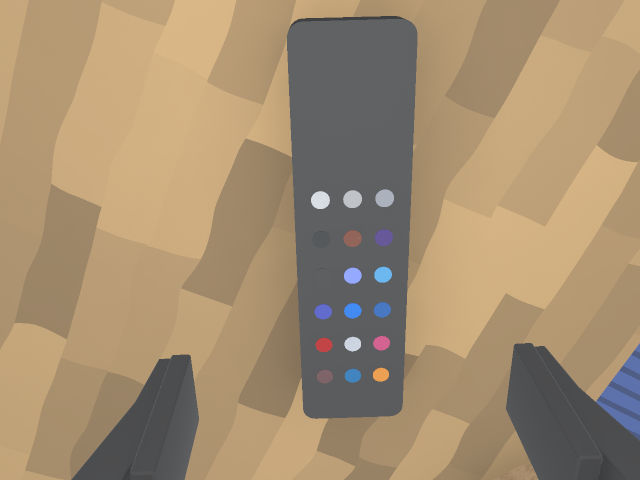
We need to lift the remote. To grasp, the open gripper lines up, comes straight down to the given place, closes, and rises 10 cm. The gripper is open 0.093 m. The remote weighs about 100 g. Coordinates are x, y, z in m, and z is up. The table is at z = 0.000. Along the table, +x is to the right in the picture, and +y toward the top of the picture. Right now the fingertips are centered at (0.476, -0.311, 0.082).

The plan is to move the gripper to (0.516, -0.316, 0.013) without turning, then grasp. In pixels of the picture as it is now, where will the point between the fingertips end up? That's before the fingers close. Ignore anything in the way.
(438, 284)

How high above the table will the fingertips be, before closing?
0.013 m

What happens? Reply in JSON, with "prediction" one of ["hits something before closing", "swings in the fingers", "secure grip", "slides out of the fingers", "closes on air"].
{"prediction": "hits something before closing"}
